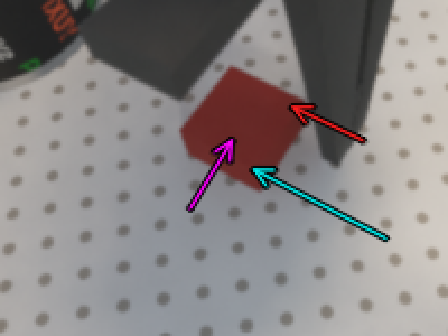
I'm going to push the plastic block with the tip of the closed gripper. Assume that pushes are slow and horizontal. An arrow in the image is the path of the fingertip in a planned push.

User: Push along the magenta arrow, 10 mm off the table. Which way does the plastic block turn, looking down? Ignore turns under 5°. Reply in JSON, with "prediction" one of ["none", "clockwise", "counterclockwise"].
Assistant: {"prediction": "none"}

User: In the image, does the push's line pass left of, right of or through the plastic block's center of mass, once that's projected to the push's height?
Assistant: Through it

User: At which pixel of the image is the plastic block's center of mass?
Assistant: (245, 127)

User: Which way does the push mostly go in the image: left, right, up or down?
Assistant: up

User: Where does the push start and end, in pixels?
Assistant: From (190, 208) to (231, 141)
